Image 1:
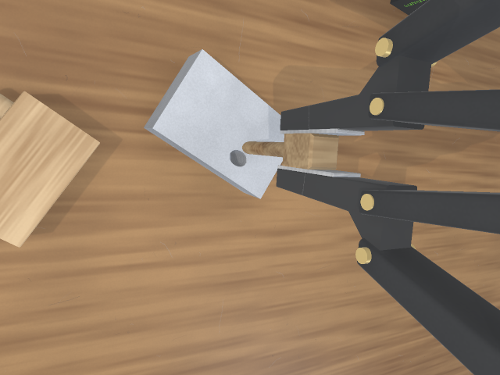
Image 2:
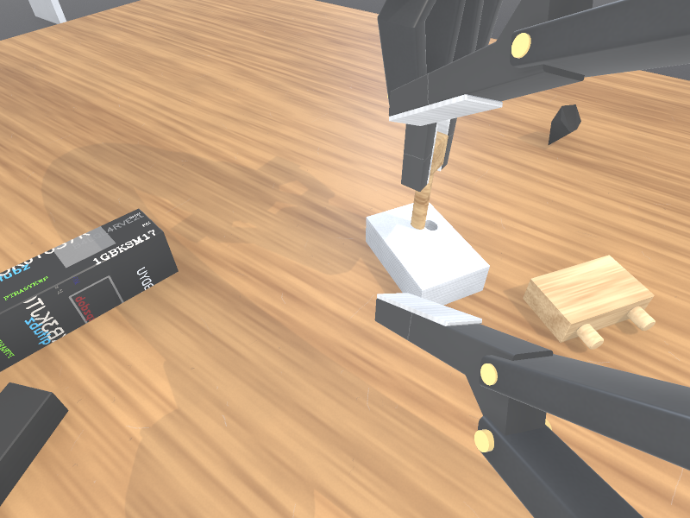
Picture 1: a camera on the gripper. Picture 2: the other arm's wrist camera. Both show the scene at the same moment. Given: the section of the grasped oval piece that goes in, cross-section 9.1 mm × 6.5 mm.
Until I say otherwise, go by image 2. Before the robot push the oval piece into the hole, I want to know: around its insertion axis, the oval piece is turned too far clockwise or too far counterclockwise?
Too far counterclockwise
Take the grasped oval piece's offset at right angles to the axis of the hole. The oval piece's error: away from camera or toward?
Toward the camera.
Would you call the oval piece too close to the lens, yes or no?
Yes
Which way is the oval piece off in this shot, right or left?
It's off to the left.
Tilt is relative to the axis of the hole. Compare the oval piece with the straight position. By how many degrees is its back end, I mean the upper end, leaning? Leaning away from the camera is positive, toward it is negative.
-3°
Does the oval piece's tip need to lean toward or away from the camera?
It needs to lean toward the camera.
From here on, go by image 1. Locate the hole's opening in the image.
(238, 158)
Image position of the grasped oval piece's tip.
(250, 147)
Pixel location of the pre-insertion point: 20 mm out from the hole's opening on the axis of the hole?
(256, 162)
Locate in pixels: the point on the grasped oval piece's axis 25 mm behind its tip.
(273, 149)
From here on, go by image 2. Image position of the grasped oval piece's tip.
(417, 225)
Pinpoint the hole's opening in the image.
(430, 225)
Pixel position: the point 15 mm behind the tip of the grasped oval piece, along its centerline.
(420, 206)
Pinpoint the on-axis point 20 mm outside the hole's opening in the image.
(434, 198)
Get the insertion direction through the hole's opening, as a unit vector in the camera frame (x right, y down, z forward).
[0.01, 0.71, 0.70]
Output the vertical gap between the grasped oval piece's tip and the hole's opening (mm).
0.9
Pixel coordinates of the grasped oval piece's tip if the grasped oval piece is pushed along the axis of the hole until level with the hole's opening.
(417, 226)
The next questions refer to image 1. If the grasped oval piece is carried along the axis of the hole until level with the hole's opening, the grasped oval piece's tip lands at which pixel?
(249, 147)
